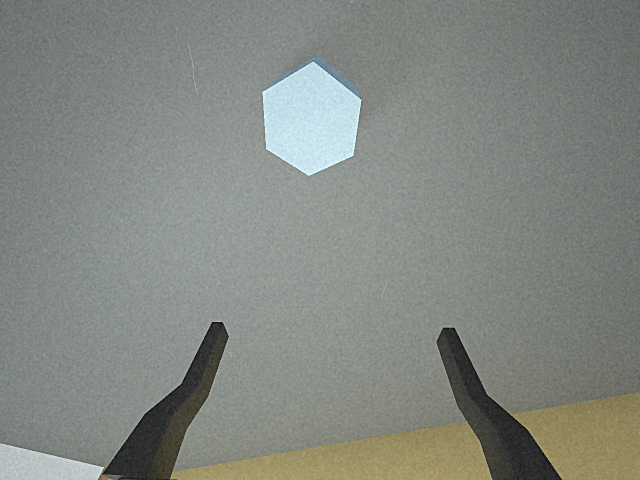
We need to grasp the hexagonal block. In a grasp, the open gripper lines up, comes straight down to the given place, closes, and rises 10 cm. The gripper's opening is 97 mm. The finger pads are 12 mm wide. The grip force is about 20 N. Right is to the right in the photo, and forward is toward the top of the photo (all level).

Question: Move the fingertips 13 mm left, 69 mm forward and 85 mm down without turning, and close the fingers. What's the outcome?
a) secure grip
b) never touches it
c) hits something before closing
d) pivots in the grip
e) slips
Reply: a

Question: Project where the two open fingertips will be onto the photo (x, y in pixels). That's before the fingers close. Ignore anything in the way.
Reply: [224, 122] and [401, 120]

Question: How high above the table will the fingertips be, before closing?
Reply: 38 mm

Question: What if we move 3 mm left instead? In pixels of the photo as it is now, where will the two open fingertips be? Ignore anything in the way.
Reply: [220, 329] and [433, 334]
